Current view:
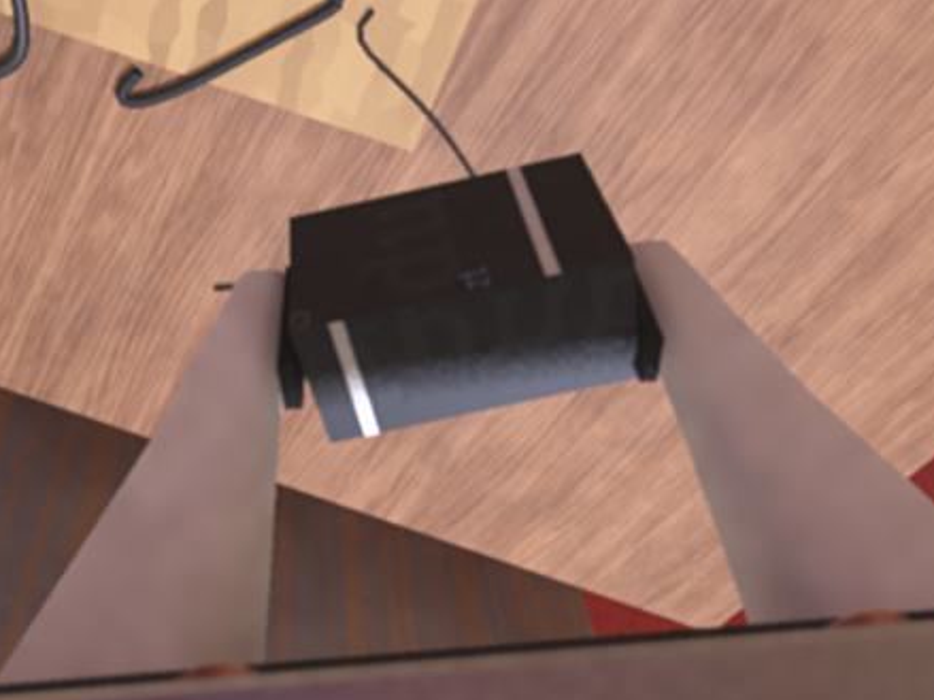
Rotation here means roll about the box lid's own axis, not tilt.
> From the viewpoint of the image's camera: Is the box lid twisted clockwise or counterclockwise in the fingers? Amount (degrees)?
8° counterclockwise
